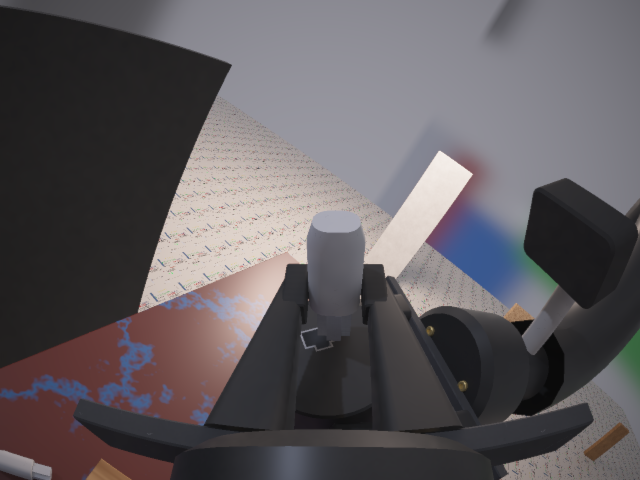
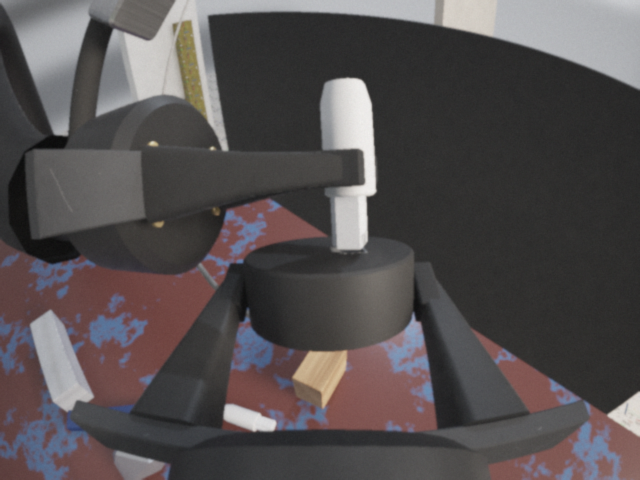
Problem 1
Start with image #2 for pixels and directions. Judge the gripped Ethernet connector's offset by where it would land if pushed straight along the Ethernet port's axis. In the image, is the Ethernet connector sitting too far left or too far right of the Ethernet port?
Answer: Right
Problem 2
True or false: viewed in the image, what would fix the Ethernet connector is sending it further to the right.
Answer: False
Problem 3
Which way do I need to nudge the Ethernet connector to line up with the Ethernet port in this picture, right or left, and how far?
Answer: Left, 1 mm
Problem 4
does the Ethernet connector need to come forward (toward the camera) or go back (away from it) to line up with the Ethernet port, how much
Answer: back, 6 mm
